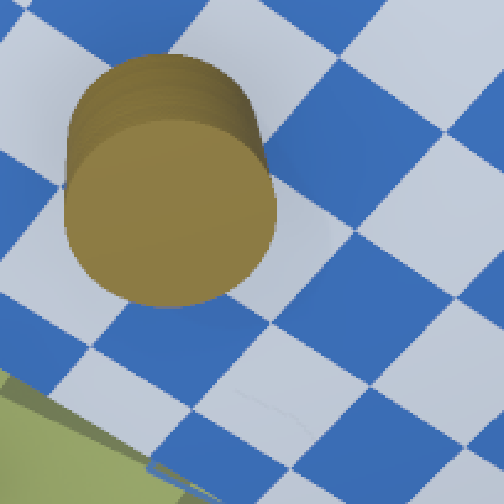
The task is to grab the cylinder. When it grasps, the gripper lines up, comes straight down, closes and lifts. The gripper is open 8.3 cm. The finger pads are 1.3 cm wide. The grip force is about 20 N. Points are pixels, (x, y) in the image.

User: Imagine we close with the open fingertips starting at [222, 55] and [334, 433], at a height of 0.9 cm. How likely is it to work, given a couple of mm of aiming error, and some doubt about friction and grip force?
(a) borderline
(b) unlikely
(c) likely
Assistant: b
